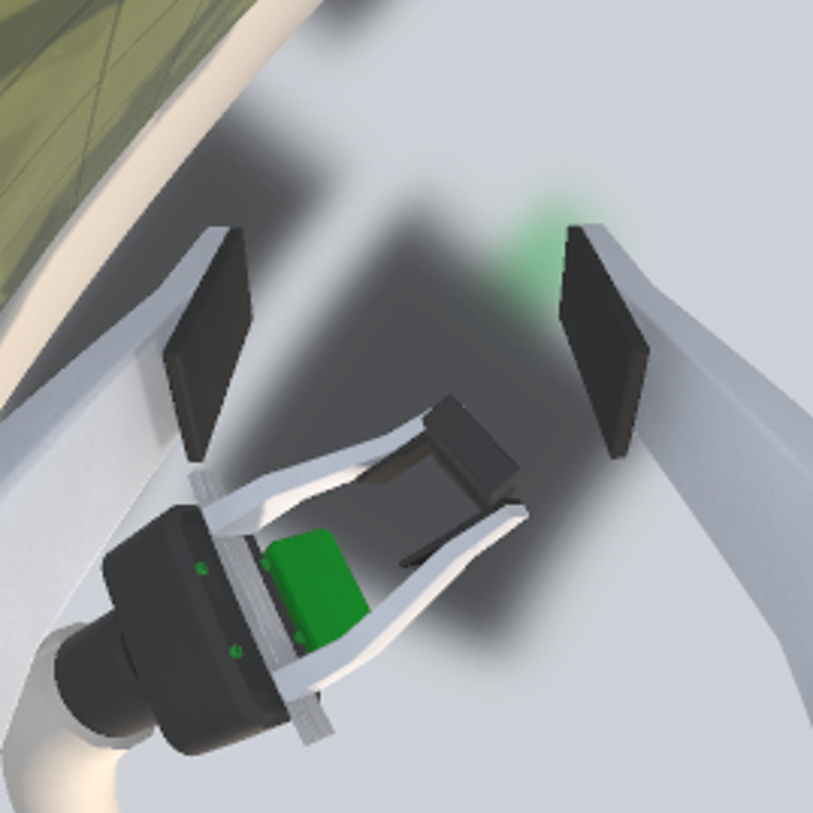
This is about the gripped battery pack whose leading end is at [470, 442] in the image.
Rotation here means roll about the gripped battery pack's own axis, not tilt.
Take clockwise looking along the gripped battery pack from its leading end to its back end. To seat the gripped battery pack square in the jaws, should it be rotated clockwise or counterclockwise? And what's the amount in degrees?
12° clockwise
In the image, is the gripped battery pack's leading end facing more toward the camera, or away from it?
Toward
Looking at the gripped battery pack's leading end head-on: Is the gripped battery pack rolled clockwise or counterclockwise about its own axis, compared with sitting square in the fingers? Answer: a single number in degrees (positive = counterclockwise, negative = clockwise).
12
